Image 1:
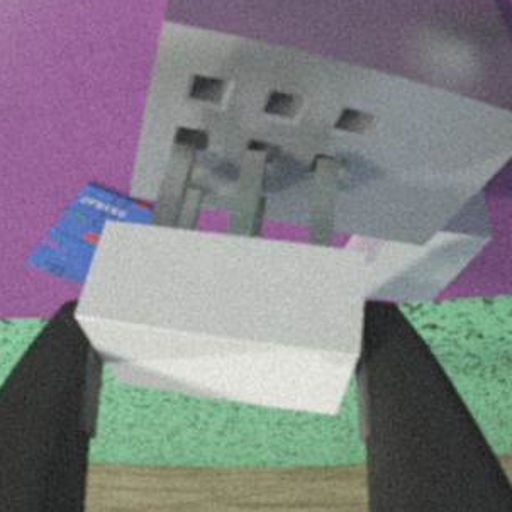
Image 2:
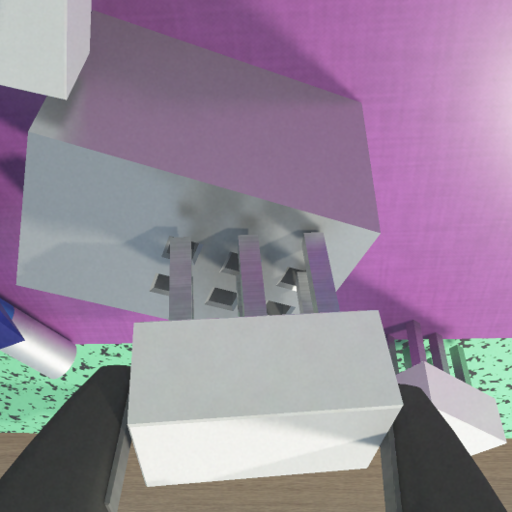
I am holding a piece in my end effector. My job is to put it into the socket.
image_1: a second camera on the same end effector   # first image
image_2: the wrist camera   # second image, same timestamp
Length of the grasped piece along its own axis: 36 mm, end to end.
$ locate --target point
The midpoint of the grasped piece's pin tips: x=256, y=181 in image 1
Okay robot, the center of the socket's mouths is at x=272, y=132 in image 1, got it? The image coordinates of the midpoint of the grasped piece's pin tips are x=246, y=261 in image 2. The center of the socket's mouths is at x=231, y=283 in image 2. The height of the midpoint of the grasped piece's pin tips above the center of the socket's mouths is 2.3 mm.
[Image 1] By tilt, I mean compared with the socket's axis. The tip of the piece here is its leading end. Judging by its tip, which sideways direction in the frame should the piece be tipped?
Left
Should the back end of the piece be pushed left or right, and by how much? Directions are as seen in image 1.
Right, 8°
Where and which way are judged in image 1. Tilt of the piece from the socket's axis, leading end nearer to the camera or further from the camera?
Further
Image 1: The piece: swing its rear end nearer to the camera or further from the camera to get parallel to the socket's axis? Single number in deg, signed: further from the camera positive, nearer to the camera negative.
2
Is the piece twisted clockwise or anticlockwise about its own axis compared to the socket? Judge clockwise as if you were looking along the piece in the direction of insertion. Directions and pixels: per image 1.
Anticlockwise
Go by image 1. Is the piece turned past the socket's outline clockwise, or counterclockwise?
counterclockwise
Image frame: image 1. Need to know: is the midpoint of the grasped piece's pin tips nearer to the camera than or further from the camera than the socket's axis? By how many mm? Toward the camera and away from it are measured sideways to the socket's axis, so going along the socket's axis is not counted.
10.1 mm further
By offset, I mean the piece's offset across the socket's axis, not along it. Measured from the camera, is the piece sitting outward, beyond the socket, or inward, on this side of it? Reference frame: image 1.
Outward
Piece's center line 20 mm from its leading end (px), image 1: x=236, y=280
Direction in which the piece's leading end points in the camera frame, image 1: [0.14, -0.84, 0.53]
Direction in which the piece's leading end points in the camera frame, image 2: [-0.10, -0.75, 0.65]
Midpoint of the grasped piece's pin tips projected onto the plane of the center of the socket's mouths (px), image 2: x=247, y=252
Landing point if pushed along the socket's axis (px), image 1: x=256, y=170
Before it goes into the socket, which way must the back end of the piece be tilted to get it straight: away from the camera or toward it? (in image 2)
The back end must be tilted 2° toward the camera.
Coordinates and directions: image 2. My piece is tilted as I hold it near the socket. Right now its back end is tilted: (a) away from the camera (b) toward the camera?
a
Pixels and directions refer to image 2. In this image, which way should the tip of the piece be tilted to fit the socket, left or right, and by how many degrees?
Right, 8 degrees
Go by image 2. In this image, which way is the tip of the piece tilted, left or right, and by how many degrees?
Left, 8 degrees
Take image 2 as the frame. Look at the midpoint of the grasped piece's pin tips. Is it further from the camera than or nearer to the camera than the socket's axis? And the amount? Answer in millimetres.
10.1 mm nearer
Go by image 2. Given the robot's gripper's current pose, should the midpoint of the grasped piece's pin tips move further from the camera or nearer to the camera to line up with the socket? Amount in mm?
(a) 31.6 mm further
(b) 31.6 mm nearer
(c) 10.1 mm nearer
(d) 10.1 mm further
d
